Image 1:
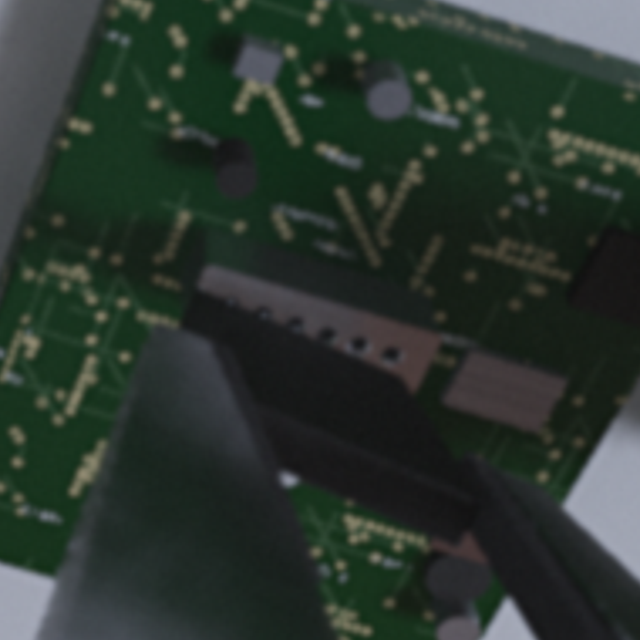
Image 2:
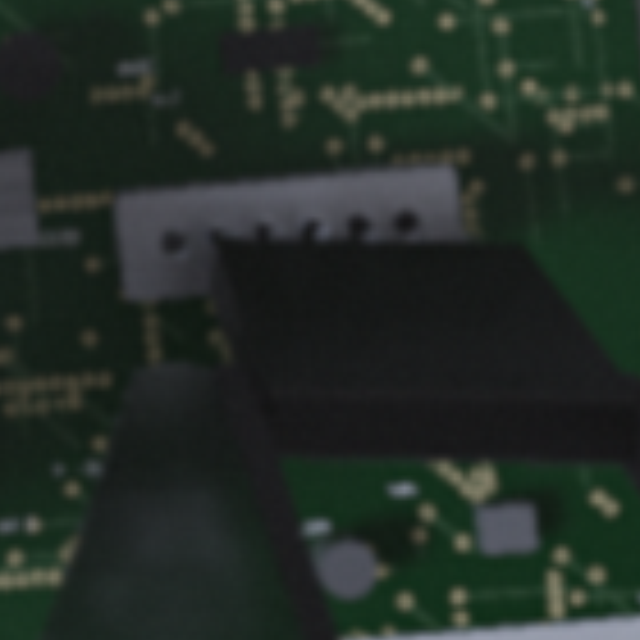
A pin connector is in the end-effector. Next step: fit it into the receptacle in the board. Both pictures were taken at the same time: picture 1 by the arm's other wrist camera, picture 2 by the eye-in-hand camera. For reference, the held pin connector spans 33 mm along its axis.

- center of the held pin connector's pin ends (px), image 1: (276, 326)
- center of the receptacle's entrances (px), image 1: (311, 331)
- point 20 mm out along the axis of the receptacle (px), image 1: (335, 459)
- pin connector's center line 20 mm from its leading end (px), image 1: (316, 406)
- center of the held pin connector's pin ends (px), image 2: (348, 236)
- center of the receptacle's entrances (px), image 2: (290, 233)
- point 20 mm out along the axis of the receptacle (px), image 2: (328, 258)
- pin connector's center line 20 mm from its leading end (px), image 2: (404, 341)
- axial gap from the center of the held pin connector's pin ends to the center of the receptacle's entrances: 1.8 mm
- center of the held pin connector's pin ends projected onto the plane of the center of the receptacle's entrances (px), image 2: (345, 234)
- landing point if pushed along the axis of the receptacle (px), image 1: (275, 316)
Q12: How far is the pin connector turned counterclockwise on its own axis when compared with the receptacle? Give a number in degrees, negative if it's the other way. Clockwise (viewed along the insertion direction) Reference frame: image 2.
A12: -7
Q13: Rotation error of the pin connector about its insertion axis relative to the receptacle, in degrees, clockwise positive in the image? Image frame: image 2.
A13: +7
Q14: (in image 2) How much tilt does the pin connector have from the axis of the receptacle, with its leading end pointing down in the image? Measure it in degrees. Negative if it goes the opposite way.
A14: -15
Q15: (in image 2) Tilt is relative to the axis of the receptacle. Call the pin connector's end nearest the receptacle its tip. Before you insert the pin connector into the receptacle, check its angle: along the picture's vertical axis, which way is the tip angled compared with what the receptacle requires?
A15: Up
